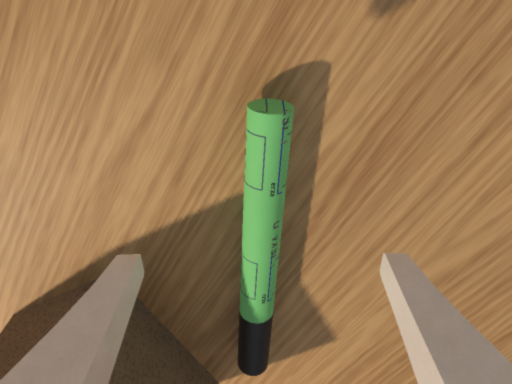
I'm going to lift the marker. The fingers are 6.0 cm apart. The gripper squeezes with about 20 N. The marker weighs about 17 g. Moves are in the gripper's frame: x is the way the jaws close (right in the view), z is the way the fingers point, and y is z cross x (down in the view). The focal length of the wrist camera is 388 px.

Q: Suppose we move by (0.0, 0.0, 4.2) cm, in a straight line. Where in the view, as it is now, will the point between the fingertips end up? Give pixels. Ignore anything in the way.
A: (260, 179)

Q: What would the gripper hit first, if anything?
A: Nothing
